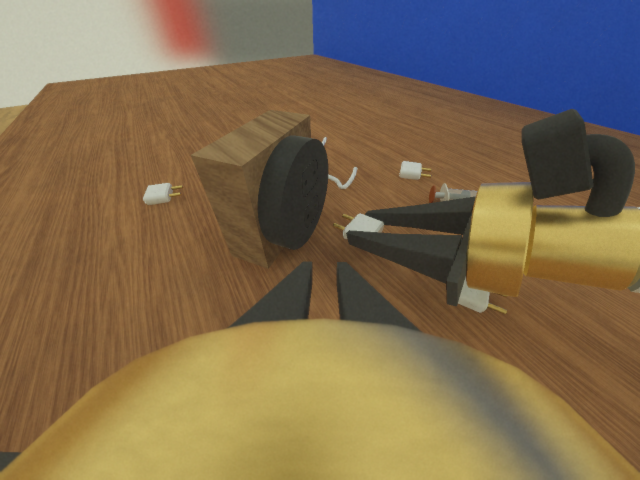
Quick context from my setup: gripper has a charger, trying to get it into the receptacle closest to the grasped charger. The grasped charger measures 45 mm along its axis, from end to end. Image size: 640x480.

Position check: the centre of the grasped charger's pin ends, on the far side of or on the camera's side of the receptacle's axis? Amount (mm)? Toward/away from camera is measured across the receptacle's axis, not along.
Hard to tell from this view: probably between 4.0 mm to the far side and 18.0 mm to the far side. A closer look or another angle would help.

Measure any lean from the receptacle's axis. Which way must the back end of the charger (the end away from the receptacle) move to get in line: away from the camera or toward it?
Away from the camera

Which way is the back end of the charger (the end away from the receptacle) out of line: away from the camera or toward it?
Toward it

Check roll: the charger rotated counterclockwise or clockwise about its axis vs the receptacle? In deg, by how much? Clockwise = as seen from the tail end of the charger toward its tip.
Clockwise, 1 degree

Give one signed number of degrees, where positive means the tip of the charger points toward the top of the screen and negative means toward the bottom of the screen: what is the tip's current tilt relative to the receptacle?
7

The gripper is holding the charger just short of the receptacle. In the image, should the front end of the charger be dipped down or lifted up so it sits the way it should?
down

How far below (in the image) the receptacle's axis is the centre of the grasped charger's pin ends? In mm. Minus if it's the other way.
1.5

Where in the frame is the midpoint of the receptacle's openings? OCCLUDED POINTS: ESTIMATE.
(311, 211)

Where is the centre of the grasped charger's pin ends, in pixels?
(338, 219)

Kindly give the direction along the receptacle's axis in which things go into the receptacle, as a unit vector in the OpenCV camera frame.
[-0.92, -0.27, 0.29]

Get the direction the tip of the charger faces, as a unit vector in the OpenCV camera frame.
[-0.82, -0.38, 0.42]

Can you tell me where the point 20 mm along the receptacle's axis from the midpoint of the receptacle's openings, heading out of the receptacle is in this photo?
(329, 216)

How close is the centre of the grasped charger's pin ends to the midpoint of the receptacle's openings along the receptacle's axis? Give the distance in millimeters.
28.3 mm

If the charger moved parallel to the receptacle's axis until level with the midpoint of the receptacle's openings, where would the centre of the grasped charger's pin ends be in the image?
(314, 213)
